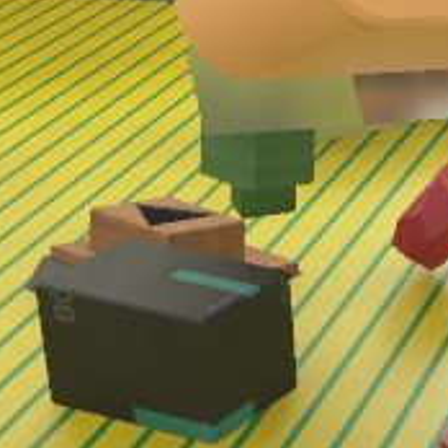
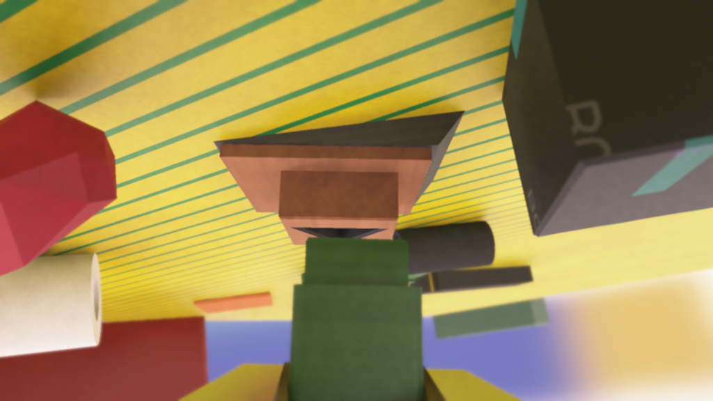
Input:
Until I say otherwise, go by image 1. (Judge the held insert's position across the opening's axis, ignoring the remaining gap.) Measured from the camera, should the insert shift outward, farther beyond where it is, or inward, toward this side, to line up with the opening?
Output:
Outward

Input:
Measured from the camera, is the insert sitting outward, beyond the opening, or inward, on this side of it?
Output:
Inward

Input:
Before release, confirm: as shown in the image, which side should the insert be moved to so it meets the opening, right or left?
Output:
Left
